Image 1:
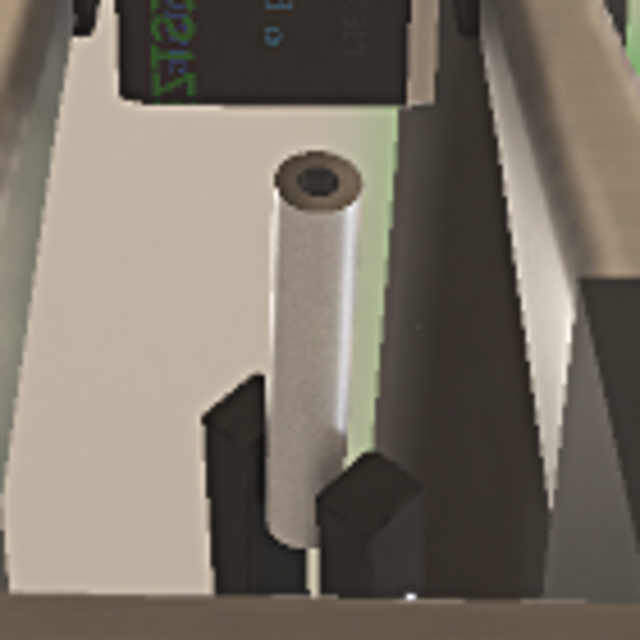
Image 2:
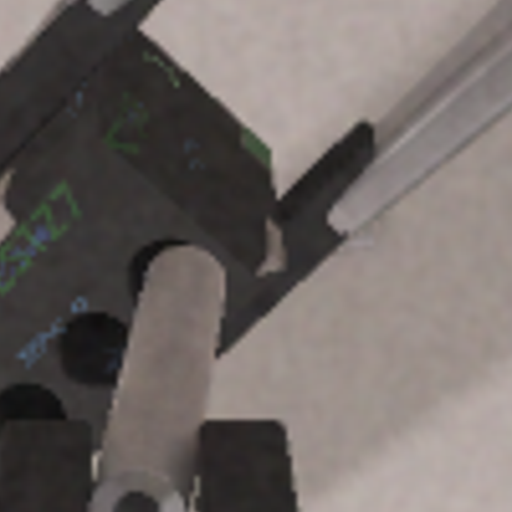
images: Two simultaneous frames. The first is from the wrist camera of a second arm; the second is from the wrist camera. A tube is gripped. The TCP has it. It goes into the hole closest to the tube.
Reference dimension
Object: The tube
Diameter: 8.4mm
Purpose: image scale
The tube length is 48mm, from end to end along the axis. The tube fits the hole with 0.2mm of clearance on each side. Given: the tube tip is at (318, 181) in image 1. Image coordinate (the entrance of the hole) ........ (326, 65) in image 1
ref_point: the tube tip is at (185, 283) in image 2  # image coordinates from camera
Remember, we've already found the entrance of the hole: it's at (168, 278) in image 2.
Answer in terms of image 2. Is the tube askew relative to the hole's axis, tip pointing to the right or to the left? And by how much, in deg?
right, 4°
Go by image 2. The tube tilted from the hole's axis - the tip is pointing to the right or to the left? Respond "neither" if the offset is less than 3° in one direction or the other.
right
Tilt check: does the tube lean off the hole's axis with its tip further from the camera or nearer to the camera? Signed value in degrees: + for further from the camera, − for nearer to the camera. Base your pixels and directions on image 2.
-3
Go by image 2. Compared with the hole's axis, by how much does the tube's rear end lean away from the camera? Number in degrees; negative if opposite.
3
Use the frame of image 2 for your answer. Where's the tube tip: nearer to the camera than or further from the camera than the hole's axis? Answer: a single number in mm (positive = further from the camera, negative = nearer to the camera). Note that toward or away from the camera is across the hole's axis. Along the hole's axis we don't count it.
-3.3
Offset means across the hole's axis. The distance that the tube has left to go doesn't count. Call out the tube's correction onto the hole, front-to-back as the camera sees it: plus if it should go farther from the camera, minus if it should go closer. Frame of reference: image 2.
+3.3 mm
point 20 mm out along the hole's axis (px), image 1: (324, 236)
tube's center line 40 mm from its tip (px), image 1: (305, 468)
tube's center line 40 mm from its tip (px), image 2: (147, 468)
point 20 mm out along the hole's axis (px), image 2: (165, 346)
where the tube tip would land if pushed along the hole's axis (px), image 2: (186, 250)
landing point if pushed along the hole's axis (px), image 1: (319, 88)
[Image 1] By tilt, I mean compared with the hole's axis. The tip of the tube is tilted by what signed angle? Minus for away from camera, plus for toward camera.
+5°
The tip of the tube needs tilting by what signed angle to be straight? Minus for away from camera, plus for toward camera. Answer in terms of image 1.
-5°
